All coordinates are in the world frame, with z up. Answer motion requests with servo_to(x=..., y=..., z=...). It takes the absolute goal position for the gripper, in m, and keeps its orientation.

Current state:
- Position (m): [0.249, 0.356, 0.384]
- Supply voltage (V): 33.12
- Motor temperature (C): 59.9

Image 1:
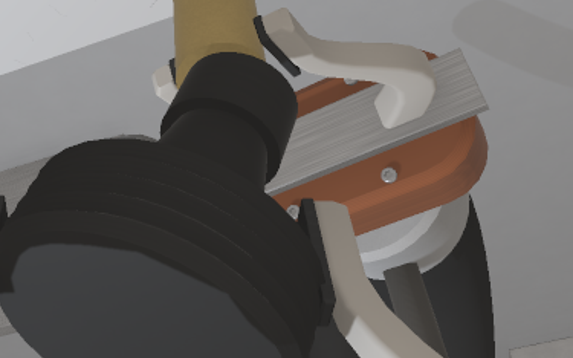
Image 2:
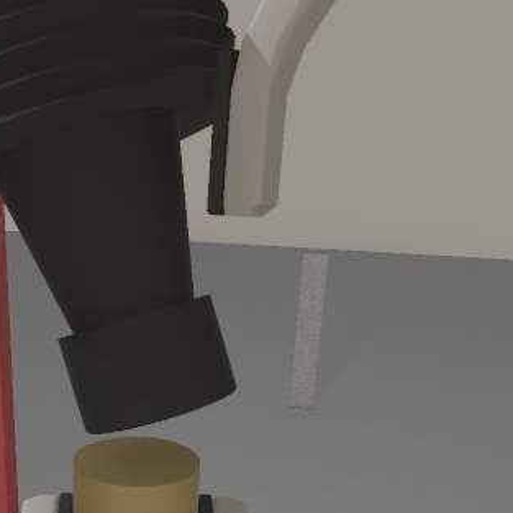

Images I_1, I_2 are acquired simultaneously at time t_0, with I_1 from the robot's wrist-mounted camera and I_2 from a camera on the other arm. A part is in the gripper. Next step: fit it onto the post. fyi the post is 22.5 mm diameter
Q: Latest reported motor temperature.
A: 59.9 C

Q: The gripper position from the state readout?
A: [0.249, 0.356, 0.384]
